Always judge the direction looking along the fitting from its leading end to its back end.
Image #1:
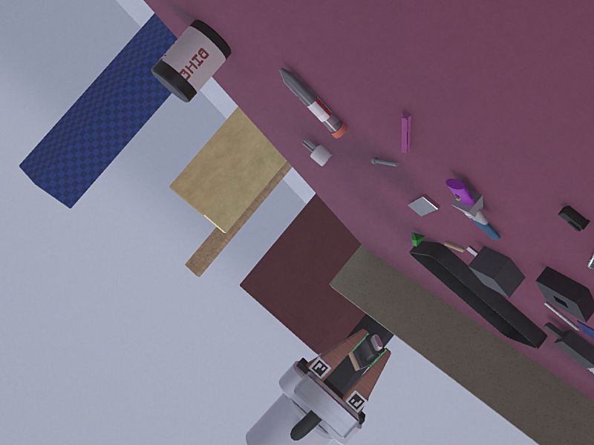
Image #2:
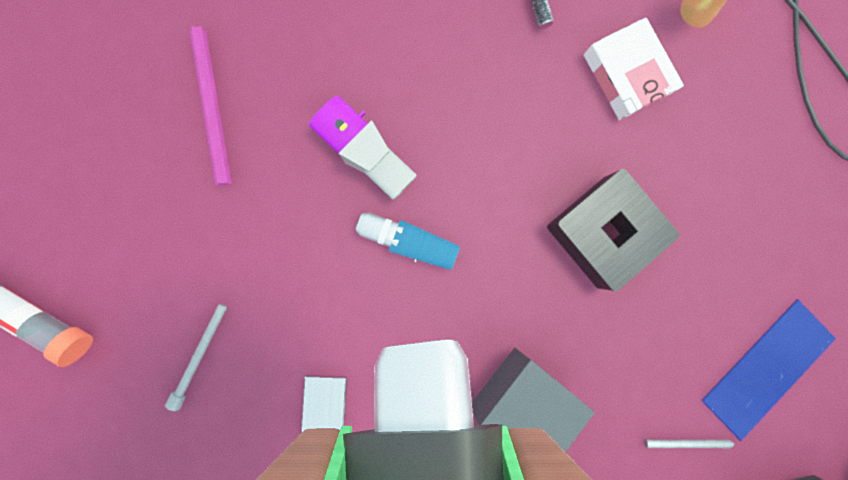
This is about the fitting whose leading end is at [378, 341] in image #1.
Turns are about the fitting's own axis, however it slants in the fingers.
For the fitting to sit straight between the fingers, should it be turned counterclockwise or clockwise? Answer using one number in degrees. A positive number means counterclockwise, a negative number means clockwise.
+27
